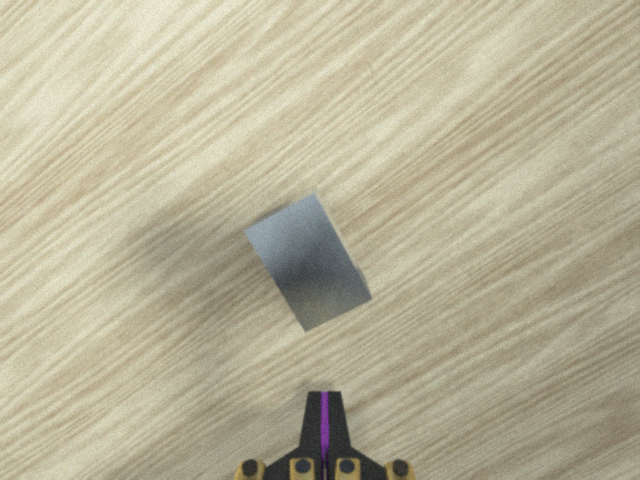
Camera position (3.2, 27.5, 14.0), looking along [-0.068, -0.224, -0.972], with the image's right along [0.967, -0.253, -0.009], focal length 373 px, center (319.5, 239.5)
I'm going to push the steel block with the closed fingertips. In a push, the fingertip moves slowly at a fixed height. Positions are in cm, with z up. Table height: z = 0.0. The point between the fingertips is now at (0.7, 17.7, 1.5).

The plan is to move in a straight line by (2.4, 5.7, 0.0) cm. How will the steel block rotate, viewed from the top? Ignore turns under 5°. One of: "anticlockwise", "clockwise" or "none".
anticlockwise

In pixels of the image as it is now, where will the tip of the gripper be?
(350, 269)

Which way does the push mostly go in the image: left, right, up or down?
up

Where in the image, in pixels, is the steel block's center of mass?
(310, 256)

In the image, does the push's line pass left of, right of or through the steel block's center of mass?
Right of it

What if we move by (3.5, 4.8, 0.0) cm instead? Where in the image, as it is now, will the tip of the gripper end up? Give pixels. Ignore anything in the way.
(385, 285)

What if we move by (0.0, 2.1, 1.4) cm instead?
(309, 395)

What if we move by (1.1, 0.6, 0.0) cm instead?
(347, 398)
